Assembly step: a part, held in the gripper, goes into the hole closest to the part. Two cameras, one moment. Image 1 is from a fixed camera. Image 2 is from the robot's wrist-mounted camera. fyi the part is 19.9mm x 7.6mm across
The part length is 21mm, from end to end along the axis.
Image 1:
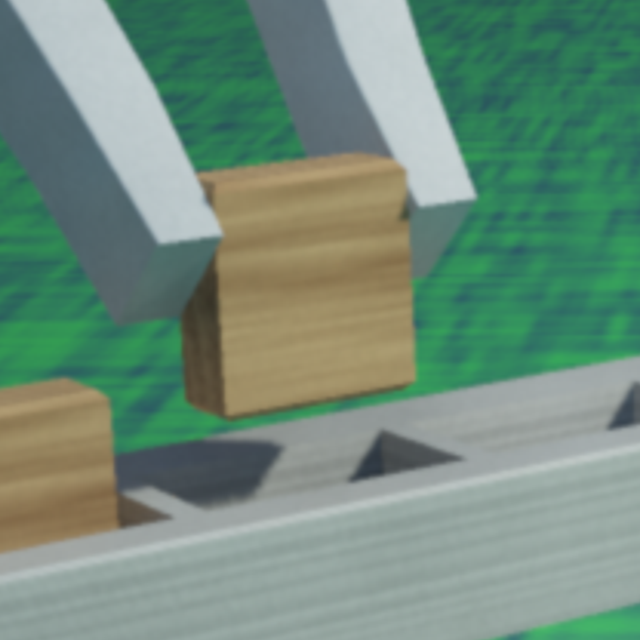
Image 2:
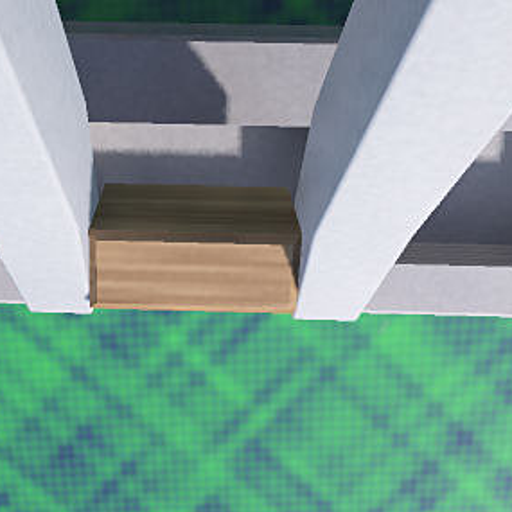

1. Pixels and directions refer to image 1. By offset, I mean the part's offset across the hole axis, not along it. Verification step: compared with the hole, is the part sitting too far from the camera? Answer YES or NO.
NO
